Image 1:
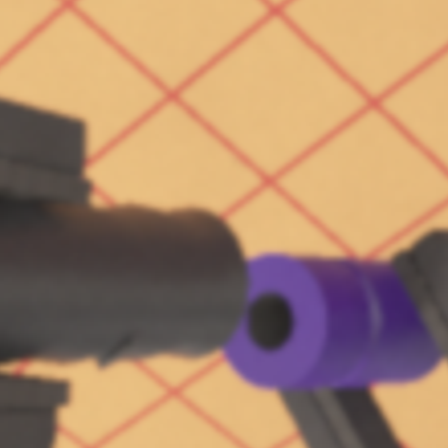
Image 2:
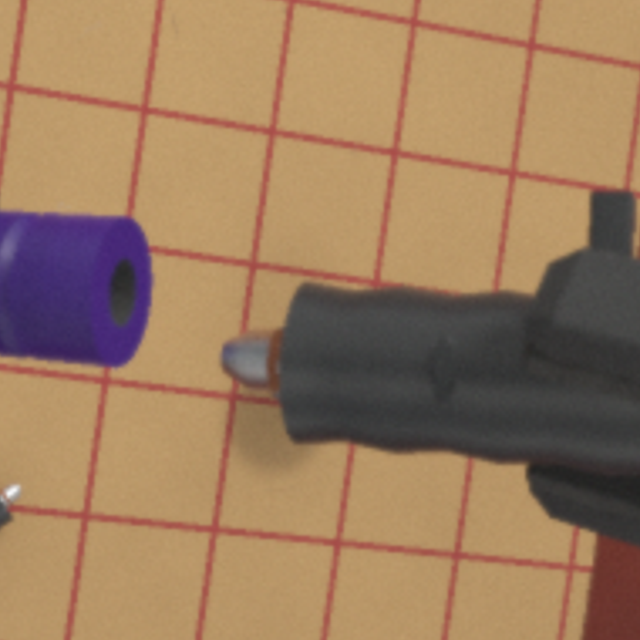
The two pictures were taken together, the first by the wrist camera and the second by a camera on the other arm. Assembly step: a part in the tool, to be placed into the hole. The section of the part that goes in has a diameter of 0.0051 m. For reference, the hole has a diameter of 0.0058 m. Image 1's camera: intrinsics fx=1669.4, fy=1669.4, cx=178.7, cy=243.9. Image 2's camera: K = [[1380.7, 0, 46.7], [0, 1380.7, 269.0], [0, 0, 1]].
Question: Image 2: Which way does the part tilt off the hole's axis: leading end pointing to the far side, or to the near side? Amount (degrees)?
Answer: 0 deg
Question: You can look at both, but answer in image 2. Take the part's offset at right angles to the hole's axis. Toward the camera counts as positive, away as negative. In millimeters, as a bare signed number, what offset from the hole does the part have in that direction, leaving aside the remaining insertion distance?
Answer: -1.1
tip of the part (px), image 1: (238, 283)
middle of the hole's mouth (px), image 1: (269, 321)
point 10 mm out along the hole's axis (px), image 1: (202, 320)
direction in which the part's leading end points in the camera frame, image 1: [0.66, 0.02, 0.75]
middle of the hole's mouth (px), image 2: (123, 292)
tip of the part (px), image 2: (226, 357)
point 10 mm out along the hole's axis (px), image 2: (235, 301)
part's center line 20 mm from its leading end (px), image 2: (477, 375)
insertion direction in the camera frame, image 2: [-0.89, -0.06, 0.45]
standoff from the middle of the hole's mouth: 9.3 mm
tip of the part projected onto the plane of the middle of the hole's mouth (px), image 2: (123, 347)
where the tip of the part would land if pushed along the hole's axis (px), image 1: (299, 285)
